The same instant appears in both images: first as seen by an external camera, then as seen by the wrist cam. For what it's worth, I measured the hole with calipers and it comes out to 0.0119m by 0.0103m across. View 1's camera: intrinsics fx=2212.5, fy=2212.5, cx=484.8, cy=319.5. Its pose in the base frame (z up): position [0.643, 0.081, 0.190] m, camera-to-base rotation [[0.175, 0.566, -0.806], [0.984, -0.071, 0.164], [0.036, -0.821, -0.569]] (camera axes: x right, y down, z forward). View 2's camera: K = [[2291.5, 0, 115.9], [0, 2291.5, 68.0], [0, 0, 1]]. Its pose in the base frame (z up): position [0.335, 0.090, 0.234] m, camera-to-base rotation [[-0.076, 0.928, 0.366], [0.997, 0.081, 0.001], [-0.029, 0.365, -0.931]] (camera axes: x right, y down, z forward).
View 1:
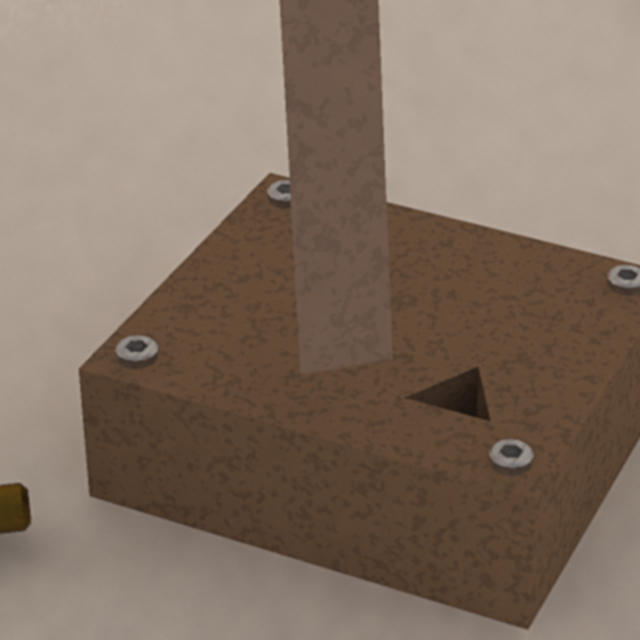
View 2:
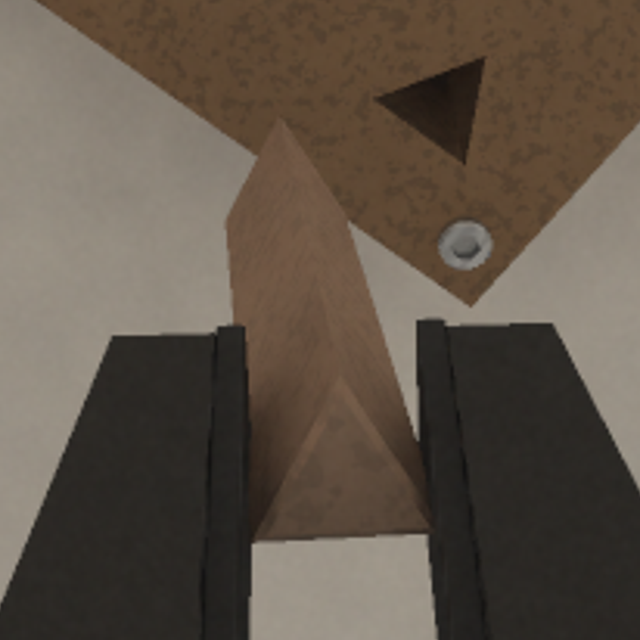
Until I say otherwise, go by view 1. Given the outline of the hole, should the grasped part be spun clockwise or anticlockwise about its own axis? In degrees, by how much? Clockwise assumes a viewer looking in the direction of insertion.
Clockwise, 41°

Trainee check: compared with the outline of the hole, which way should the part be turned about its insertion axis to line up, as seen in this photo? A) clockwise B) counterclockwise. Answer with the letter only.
A

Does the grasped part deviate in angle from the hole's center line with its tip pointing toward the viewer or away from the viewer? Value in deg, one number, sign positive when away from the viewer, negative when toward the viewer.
-12

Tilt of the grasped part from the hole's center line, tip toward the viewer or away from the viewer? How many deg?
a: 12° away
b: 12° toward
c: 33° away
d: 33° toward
b

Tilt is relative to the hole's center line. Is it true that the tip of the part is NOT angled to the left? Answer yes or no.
yes

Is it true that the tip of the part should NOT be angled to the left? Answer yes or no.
no

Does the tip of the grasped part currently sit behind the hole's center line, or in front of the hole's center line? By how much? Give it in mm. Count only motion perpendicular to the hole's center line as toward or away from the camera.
In front, 7.2 mm

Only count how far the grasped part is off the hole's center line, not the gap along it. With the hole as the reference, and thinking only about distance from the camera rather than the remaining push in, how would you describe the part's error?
Closer to the camera than the target

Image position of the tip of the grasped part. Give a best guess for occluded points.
(339, 359)

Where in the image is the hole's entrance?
(457, 394)

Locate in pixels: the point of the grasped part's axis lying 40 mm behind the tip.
(324, 41)

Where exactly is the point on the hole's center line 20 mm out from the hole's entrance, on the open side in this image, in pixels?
(462, 264)

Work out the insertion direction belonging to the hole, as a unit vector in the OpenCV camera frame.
[-0.04, 0.82, 0.57]

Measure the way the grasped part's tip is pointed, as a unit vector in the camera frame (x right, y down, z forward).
[0.02, 0.92, 0.39]

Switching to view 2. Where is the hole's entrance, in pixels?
(441, 107)

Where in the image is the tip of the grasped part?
(283, 181)

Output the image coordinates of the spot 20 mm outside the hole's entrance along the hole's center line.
(463, 190)

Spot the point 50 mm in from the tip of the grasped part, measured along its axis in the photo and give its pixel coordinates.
(311, 319)

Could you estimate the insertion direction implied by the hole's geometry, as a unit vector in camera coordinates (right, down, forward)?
[0.03, -0.36, 0.93]

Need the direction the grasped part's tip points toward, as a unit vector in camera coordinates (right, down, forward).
[0.03, -0.16, 0.99]

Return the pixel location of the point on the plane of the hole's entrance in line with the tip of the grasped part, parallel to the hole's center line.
(278, 138)

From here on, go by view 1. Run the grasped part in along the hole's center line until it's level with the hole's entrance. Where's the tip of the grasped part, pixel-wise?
(339, 427)

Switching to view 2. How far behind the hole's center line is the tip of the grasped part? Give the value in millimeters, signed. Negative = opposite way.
0.3
